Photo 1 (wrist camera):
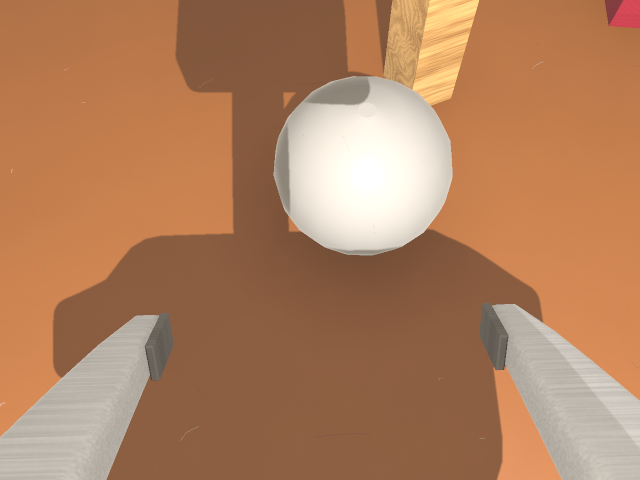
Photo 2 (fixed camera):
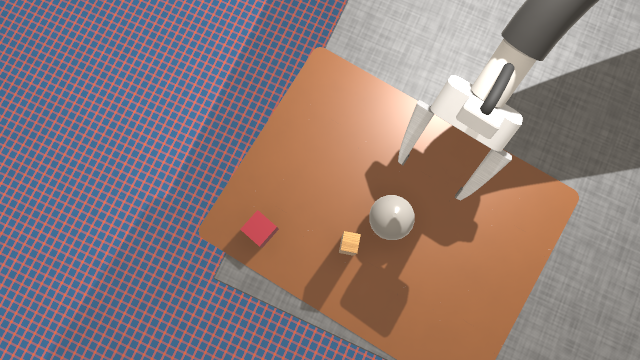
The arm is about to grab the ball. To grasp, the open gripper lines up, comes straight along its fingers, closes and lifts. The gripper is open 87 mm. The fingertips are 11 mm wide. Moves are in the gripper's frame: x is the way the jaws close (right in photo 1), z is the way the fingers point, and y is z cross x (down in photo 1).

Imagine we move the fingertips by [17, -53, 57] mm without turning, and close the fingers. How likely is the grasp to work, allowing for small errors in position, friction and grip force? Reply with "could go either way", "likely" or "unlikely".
unlikely

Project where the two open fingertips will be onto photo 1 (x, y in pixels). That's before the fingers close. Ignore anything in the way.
[239, 99] and [497, 91]

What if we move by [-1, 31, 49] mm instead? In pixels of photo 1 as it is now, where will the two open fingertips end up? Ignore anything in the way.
[210, 326] and [436, 319]

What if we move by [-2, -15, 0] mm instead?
[157, 282] and [477, 272]
